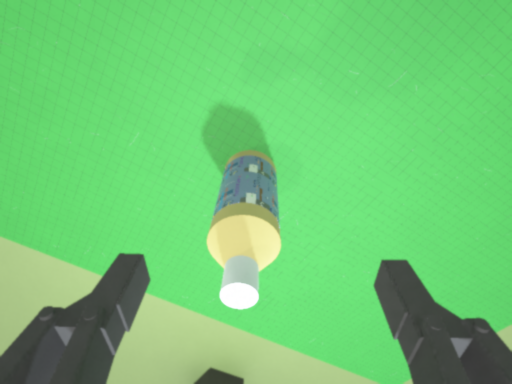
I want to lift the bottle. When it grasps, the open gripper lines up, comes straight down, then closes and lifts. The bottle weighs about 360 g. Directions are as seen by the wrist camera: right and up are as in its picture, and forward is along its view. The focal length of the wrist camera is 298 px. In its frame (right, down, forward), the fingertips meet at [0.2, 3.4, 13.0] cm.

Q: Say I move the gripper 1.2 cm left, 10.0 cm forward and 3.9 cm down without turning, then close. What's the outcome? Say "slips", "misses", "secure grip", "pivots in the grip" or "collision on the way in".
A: secure grip
